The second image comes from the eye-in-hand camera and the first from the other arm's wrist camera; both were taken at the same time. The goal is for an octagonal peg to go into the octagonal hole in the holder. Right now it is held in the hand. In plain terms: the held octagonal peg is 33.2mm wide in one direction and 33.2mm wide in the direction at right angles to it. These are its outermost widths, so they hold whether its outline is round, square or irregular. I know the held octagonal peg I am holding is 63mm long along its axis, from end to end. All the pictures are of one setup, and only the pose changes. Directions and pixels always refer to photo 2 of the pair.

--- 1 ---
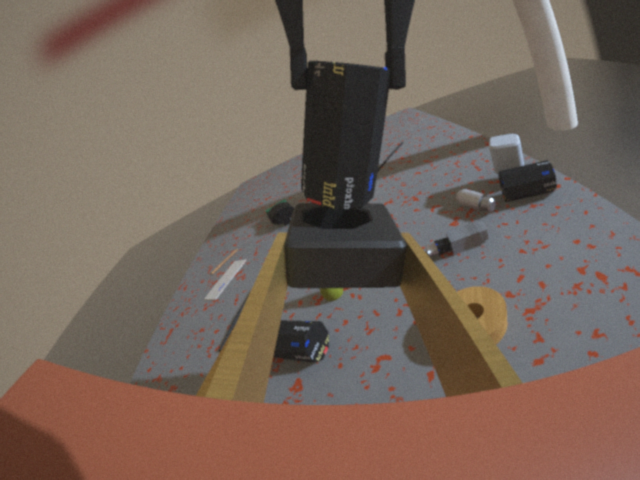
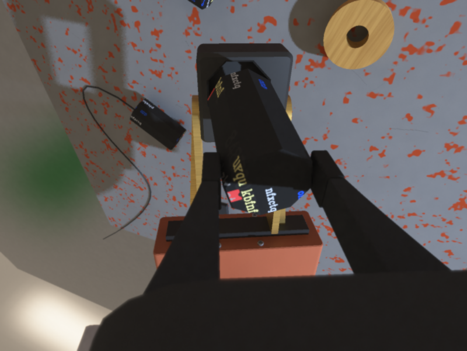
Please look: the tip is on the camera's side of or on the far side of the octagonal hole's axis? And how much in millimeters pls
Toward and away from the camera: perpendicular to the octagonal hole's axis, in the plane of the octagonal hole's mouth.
0.0 mm
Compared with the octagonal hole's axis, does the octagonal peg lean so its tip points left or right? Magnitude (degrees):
2 degrees left
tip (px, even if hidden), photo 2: [240, 100]
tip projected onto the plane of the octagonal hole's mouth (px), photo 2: [238, 93]

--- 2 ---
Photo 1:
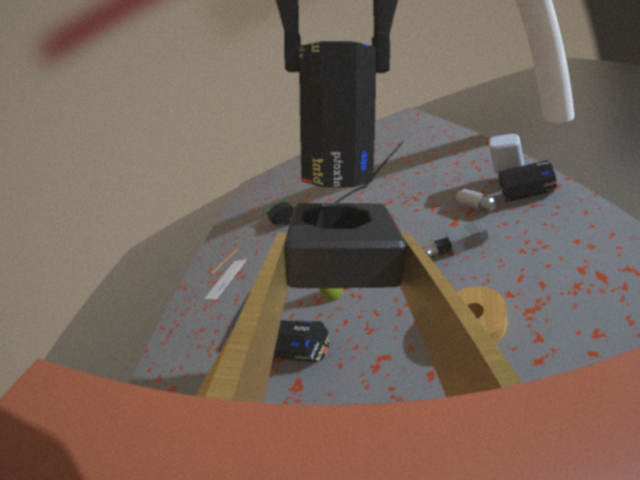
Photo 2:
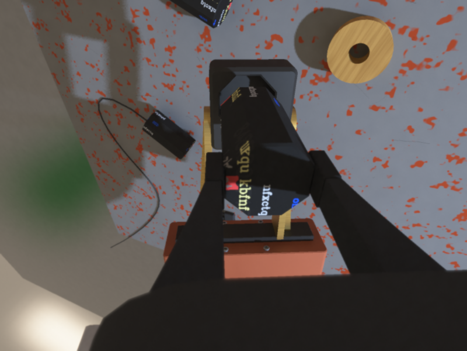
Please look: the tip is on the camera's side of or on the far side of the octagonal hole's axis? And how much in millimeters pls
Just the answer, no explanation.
0.0 mm
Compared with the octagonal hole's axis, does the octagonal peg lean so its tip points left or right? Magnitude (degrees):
0 degrees
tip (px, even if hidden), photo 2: [250, 116]
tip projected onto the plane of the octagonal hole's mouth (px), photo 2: [247, 104]

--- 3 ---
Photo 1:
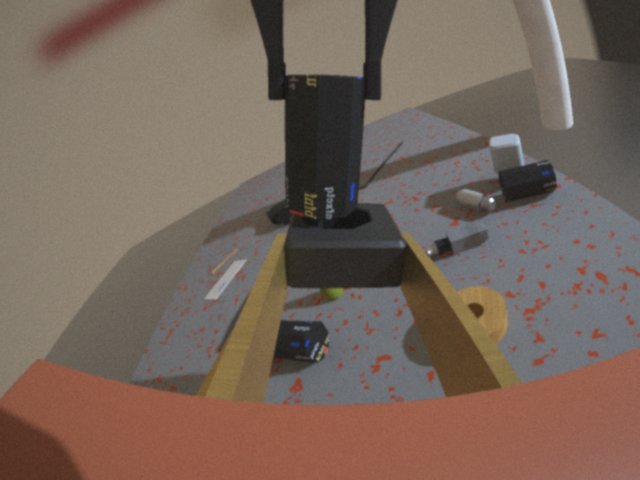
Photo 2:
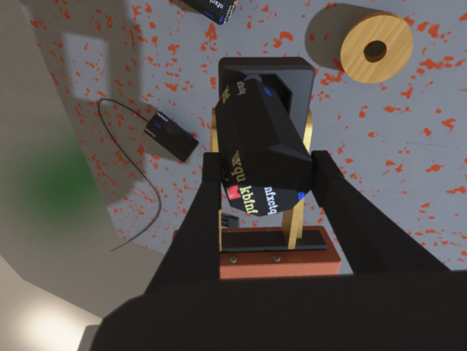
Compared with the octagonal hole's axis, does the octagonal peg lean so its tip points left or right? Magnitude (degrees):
0 degrees
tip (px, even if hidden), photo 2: [247, 109]
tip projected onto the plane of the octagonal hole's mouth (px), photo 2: [246, 106]
